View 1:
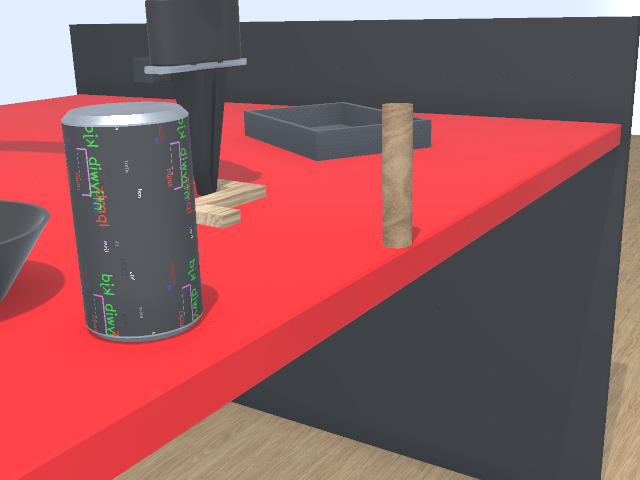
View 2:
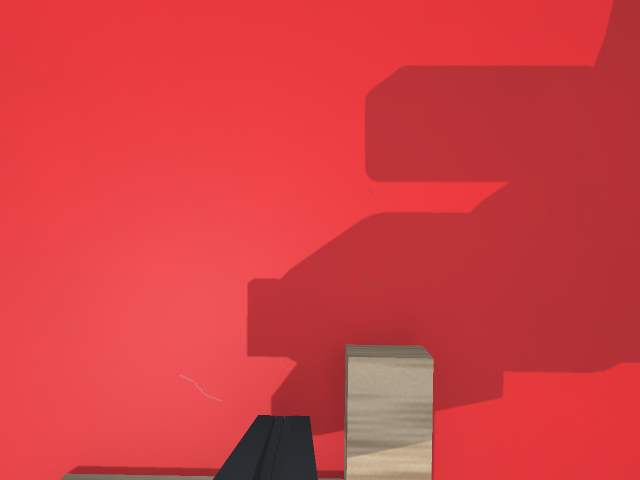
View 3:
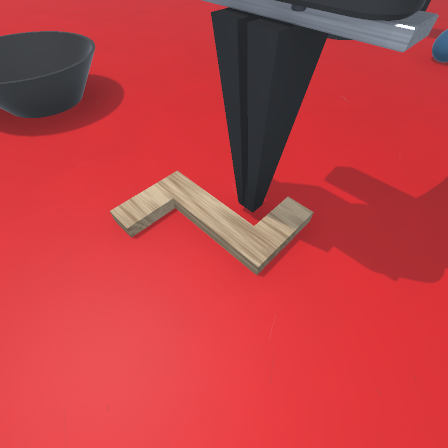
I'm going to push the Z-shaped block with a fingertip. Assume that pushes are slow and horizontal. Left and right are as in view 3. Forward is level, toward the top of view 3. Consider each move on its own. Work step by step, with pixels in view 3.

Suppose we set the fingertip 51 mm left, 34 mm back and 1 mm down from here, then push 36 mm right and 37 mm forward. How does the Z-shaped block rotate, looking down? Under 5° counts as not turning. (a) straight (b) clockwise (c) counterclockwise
Center of mass: (212, 216)
Path: (177, 243) to (230, 203)
The line of the push goes through the center of mass.
That leaves almost no lever to turn it.
Answer: a

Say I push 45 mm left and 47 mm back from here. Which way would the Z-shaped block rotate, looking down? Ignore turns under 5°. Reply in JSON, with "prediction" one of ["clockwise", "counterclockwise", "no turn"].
Center of mass: (212, 216)
Path: (250, 205) to (183, 259)
Looking along the push, its line passes 13 mm left of the center of mass.
Pushing on the left turns it clockwise.
Answer: {"prediction": "clockwise"}
